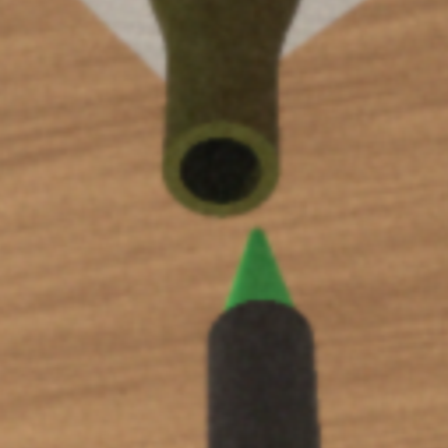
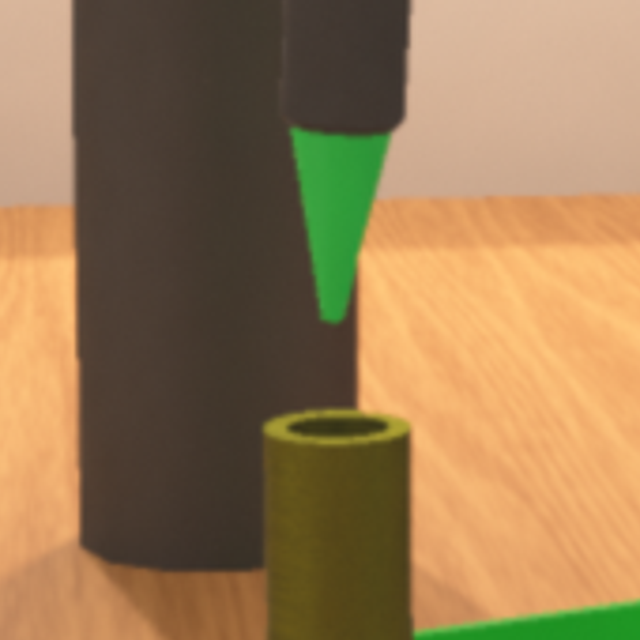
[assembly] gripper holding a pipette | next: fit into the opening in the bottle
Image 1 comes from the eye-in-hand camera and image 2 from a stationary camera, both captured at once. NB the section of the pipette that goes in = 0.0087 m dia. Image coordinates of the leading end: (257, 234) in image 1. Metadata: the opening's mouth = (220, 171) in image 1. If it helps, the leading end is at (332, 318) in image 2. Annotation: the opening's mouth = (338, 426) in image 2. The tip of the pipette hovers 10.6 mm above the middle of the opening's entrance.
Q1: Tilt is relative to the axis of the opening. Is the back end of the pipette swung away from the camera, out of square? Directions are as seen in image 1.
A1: No

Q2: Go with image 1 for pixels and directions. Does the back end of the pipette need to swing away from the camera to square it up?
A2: Yes

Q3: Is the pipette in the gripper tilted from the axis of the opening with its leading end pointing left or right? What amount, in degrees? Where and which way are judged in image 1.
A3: Left, 1°

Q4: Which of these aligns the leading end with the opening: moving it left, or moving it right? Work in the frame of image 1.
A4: Left

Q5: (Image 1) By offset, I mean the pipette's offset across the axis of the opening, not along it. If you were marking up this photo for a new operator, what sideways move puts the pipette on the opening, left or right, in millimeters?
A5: Left, 4.0 mm

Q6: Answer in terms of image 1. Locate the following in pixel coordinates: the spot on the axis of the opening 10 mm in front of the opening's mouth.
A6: (219, 229)

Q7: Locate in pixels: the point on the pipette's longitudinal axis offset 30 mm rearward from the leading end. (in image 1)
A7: (263, 423)

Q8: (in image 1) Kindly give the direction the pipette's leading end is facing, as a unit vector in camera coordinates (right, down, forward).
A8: [-0.03, -0.72, 0.70]

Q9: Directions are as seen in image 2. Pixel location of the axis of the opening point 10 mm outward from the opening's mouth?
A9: (337, 317)

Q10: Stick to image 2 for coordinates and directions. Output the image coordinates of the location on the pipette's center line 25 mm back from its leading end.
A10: (346, 35)

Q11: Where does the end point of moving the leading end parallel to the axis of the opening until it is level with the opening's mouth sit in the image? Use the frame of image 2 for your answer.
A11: (333, 437)

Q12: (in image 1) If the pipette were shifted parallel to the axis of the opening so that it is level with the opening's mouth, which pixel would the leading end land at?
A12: (257, 172)

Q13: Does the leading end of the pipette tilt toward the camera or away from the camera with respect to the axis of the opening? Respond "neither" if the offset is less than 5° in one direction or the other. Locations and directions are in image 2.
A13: neither
